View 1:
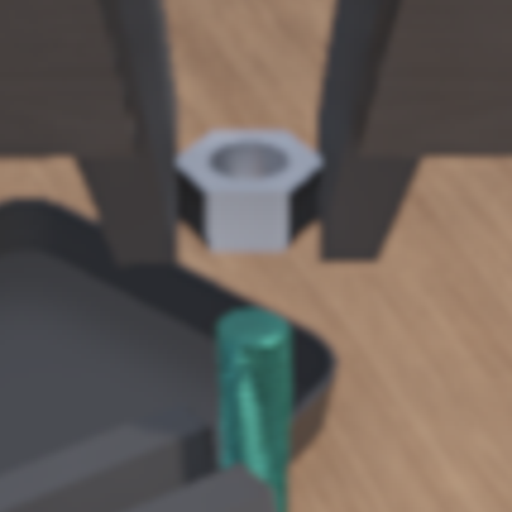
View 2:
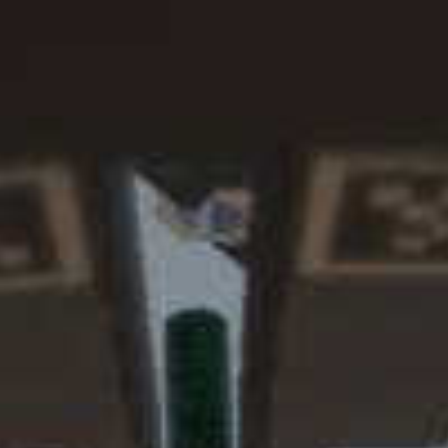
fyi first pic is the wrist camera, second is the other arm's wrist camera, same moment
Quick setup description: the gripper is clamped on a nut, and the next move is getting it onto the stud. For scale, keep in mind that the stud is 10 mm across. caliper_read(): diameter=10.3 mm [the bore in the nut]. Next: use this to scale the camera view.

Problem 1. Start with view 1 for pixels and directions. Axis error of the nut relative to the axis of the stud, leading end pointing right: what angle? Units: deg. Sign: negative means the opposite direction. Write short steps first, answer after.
Leading end at (248, 219)
10 mm back along its center line: (248, 149)
If it were straight, that would be at (247, 146)
The difference has a component of 1.0 px right
At about 8.16 px/mm, that's 1.0 / 8.16 = 0.1 mm
Its rear end leans asin(0.1 / 10) = 1° that way, so its leading end points left
Answer: -1

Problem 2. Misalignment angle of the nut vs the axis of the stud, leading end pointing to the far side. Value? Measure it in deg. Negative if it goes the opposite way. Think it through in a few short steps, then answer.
If it were straight, the nut would be seen about 65° from end-on
It's seen about 60° from end-on
Its rear end leans 65 - 60 = 5° to the near side, so its leading end points to the far side
Answer: 5

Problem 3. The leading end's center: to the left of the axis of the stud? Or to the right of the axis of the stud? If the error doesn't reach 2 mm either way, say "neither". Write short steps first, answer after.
Leading end at (248, 219), stud at (253, 325)
Gap along the axis ≈ 17.3 mm
Pushed straight on, it lands at (250, 338)
Its miss has a component of 2.8 px left
Scale that way ≈ 7.47 px/mm
Offset = 2.8 / 7.47 = 0.4 mm
Answer: neither

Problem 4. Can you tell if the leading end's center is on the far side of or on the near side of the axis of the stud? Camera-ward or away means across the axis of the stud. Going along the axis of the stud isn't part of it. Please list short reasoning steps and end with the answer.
View 1: leading end at (248, 219), stud at (253, 325)
View 2: leading end at (212, 217), stud at (196, 322)
Let g be the gap along the axis, d the offset away from view 1's camera, and s the offset to the right in view 1
s ≈ -0.4 mm
In view 1 it looks 13.4 mm out along the axis: 0.87 g + 0.49 d = 13.4
In view 2 it looks 2.8 mm across the axis (right is positive): -0.88 d + 0.48 s = 2.8
Solving: g = 17.3 mm, d = -3.4 mm
Answer: near side
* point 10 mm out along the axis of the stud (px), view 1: (252, 258)
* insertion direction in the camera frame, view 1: [-0.04, 0.82, 0.57]
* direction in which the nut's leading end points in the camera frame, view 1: [-0.06, 0.76, 0.65]
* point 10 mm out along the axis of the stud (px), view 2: (194, 265)
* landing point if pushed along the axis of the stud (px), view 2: (215, 315)

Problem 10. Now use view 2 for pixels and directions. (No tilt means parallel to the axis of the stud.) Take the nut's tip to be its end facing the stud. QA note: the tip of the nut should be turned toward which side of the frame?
Right

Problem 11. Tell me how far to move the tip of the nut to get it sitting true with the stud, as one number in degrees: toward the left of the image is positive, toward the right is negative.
-5°
